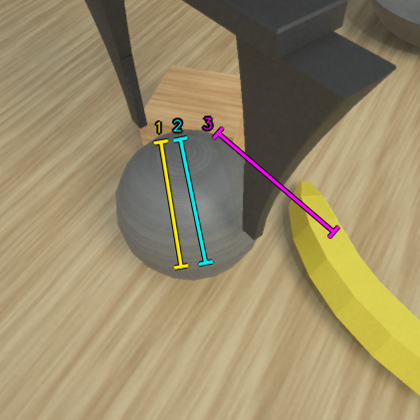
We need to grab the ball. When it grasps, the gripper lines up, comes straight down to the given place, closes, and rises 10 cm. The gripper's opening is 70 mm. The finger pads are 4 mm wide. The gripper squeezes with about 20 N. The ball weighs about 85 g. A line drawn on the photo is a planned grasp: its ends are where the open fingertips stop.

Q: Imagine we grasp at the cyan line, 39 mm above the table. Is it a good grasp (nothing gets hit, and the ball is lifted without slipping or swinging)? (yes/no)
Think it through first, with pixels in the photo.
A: Open fingertips: (180, 139) and (205, 262)
Way in: clear.
The fingers overlap it by 26 mm from their tips.
Width at the pads: 62 mm
Once gripped, the pads press on it about 10° from head-on.
Weight: about 85 g
Center of mass: (191, 205), 3 mm horizontally from the middle of where it's gripped
The pads can hold that.
Answer: yes
